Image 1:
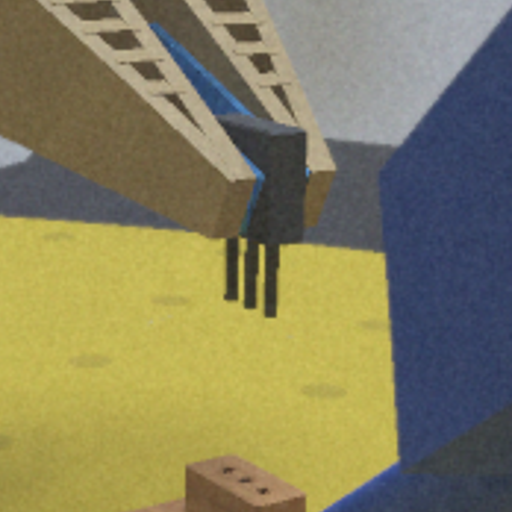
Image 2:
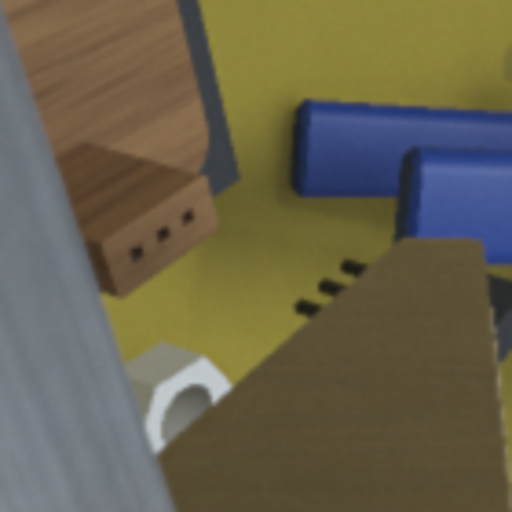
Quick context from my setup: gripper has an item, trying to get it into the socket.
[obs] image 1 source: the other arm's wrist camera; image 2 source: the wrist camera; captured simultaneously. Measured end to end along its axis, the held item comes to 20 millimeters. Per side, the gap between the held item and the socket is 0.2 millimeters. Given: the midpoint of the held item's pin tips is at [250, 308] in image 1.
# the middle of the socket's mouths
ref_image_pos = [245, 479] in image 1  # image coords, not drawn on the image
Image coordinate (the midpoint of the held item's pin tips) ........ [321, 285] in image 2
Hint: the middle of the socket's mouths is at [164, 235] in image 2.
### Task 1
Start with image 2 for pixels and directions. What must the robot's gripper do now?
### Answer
It's lined up and straight, so push it straight in.
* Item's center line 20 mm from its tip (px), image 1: [255, 124]
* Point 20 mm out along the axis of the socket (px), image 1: [250, 307]
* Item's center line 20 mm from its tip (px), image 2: [501, 340]
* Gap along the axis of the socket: 20 mm
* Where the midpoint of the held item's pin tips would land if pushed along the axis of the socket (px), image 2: [163, 236]
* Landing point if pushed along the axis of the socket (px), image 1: [244, 479]
